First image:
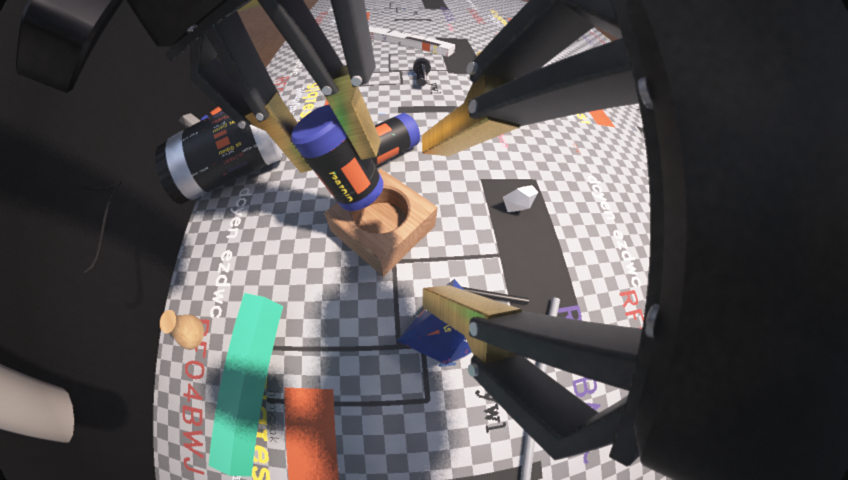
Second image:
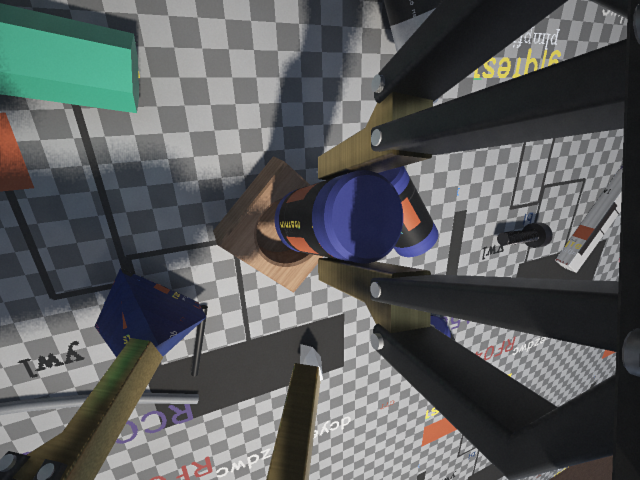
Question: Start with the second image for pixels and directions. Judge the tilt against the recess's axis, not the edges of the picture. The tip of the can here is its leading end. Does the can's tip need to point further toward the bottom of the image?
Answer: No

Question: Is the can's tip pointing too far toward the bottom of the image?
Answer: Yes

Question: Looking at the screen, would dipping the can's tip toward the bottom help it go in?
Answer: No

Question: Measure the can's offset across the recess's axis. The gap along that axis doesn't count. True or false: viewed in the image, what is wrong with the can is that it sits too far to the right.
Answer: True

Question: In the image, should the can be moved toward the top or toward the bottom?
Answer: Bottom

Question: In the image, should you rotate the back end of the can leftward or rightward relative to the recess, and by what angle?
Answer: Leftward, 3°

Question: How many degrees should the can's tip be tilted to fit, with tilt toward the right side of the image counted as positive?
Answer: 3°
